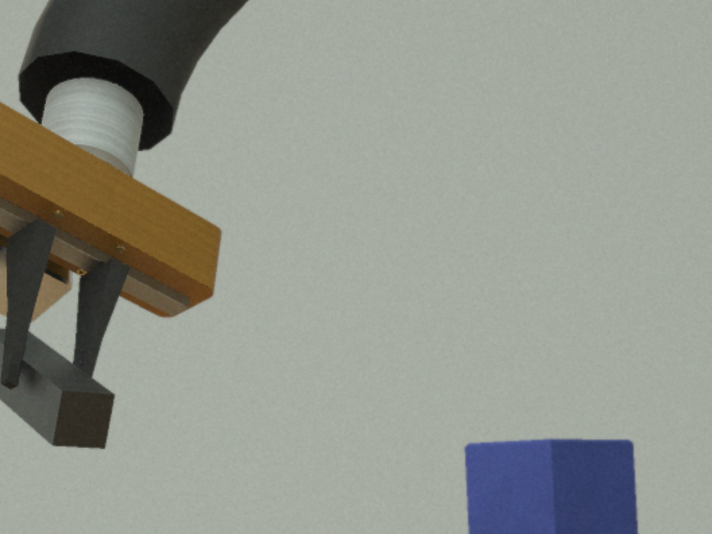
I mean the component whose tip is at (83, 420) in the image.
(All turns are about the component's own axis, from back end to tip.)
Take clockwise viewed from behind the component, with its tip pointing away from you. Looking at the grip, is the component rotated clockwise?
Yes

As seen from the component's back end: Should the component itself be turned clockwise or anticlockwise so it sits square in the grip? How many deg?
Anticlockwise, 19°
